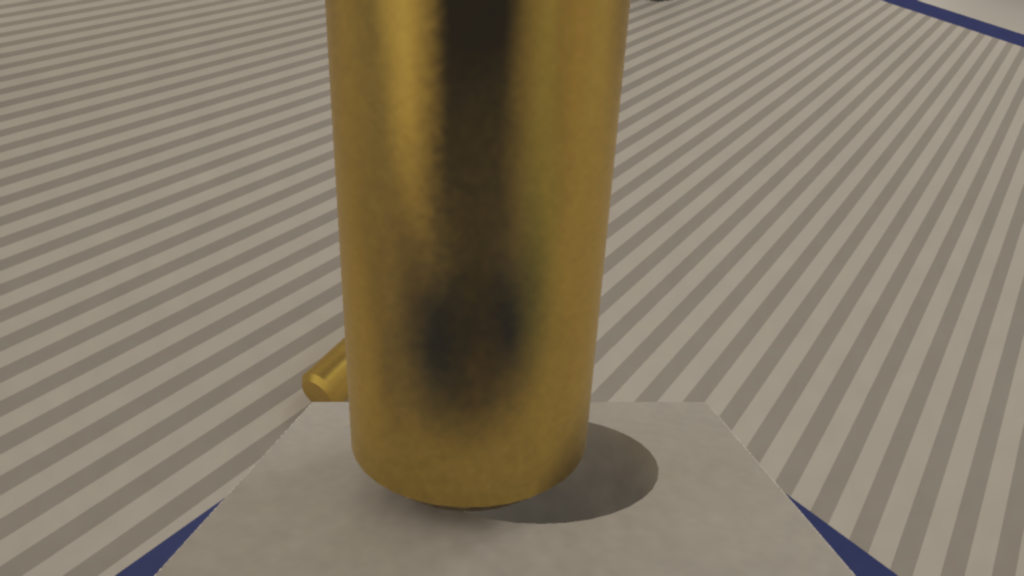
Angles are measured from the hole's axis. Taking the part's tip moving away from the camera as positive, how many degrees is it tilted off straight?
11°

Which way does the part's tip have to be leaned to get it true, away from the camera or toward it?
Toward

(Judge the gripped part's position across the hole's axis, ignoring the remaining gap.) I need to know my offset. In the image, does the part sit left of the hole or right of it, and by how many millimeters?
Left of it, 4.3 mm

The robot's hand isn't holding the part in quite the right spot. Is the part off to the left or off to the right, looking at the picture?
It's off to the left.

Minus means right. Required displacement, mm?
-4.3 mm

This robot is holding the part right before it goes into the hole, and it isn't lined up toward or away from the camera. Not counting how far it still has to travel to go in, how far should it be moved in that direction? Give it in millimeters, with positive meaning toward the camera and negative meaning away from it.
-1.3 mm

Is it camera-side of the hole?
Yes.

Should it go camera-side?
No.

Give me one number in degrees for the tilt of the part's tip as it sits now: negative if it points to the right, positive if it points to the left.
+2°

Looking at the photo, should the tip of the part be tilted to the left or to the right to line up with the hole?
To the right.

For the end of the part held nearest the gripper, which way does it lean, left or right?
right
